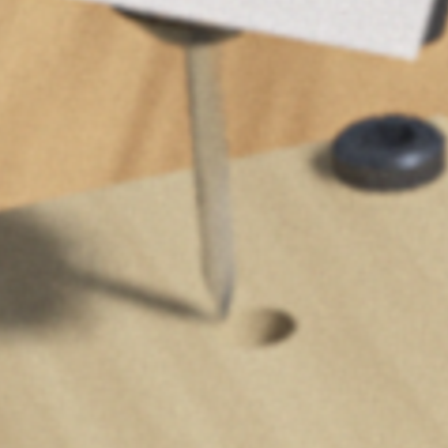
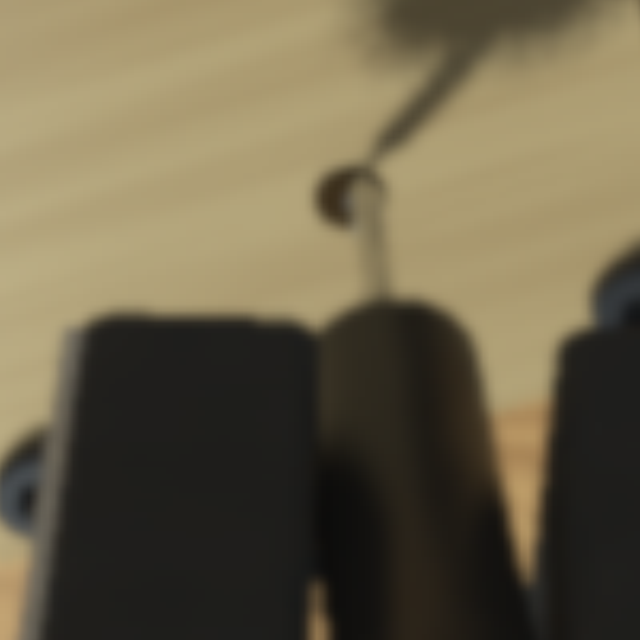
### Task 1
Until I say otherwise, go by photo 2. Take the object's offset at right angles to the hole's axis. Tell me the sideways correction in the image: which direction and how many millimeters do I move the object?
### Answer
Left, 0.8 mm
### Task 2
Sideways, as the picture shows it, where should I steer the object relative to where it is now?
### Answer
Further left
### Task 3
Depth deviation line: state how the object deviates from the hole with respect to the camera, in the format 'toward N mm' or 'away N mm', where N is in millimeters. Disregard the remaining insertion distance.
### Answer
toward 1.6 mm
